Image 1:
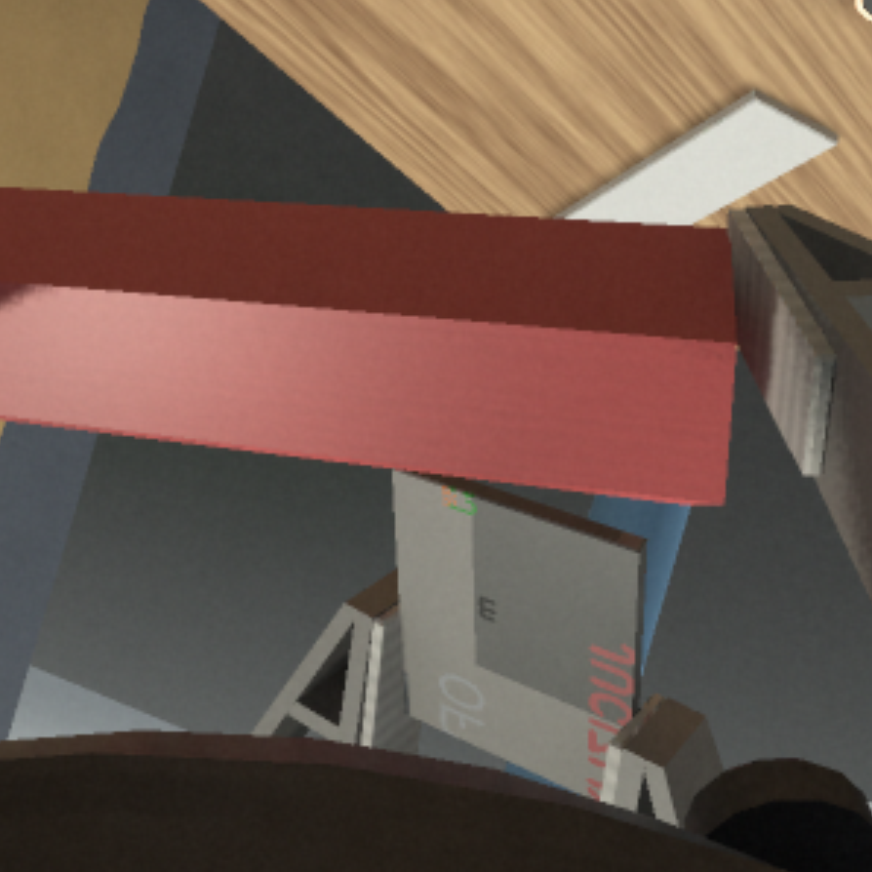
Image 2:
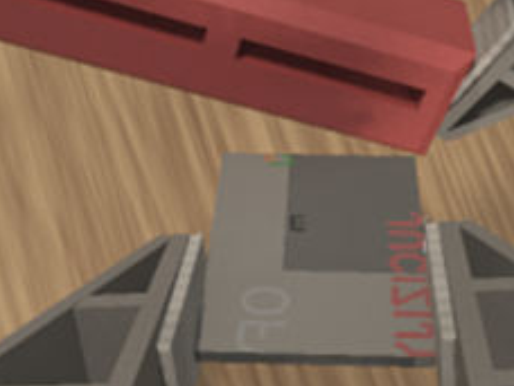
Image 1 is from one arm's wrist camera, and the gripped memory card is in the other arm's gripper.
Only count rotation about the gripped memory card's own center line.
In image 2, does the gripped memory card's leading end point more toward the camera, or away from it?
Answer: away

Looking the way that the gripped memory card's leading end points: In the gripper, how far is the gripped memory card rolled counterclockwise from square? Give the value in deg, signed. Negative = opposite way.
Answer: -5
